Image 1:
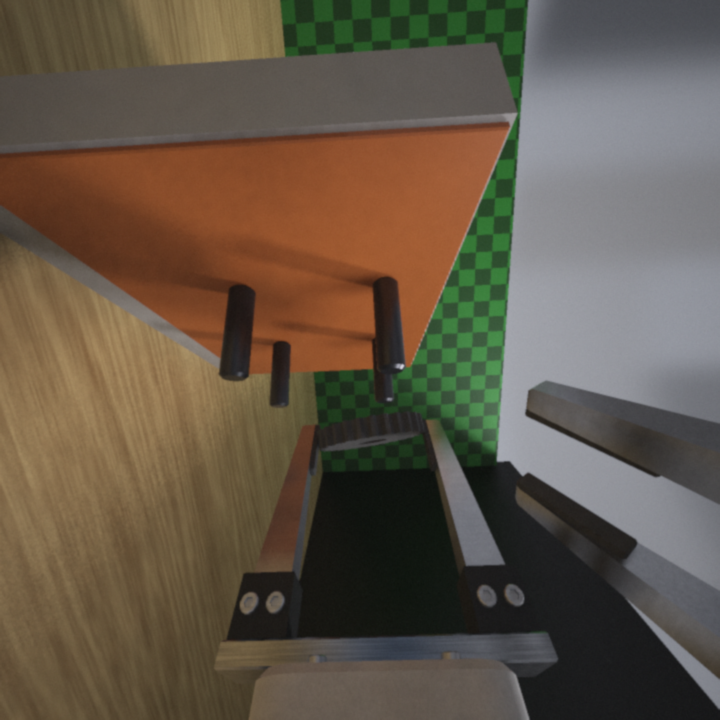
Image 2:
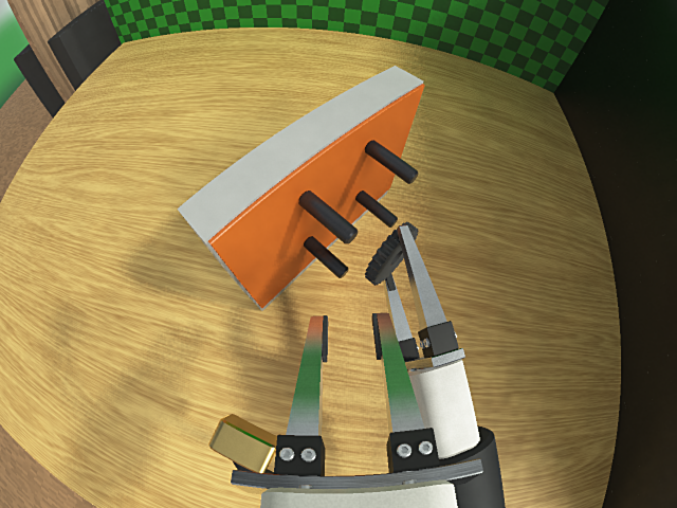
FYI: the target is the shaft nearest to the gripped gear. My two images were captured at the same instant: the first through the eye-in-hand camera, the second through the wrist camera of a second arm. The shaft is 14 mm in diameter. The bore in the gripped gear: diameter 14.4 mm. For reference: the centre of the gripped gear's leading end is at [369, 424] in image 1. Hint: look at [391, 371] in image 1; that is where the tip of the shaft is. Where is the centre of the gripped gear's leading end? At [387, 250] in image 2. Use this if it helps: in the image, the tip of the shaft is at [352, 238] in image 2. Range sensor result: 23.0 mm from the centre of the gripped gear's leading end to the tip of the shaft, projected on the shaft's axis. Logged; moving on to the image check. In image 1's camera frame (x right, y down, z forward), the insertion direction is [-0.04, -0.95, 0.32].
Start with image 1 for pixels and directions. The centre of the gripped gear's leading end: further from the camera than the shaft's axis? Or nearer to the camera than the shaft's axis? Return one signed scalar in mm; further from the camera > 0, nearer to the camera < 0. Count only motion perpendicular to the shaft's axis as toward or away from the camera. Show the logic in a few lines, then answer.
Image 1: leading end at [369, 424], shaft at [391, 371]
Image 2: leading end at [387, 250], shaft at [352, 238]
Let g be the gap along the axis, d the offset away from image 1's camera, and s the offset to the right in image 1
s ≈ -12.6 mm
In image 1 it looks 26.3 mm out along the axis: 0.96 g + 0.28 d + 0.01 s = 26.3
In image 2 it looks -9.9 mm across the axis (down is positive): -0.93 d - 0.36 s = -9.9
Solving: g = 23.0 mm, d = 15.5 mm
Answer: 15.5
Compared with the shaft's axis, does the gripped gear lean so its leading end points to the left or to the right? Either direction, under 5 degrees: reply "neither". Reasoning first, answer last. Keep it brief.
Leading end at [369, 424]
10 mm back along its center line: [373, 444]
If it were straight, that would be at [370, 444]
The difference has a component of 2.5 px to the right
At about 1.99 px/mm, that's 2.5 / 1.99 = 1.3 mm
Its rear end leans asin(1.3 / 10) = 7° that way, so its leading end points to the left
Answer: left
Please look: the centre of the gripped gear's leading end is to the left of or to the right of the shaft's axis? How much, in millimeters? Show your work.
Leading end at [369, 424], shaft at [391, 371]
Gap along the axis ≈ 23.0 mm
Pushed straight on, it lands at [367, 380]
Its miss has a component of 24.8 px to the left
Scale that way ≈ 1.96 px/mm
Offset = 24.8 / 1.96 = 12.7 mm
Answer: left, 12.7 mm
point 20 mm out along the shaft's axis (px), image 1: [394, 412]
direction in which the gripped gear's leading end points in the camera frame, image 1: [-0.16, -0.93, 0.34]
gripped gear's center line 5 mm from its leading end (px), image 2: [392, 254]
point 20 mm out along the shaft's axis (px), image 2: [374, 256]
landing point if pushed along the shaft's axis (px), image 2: [365, 231]
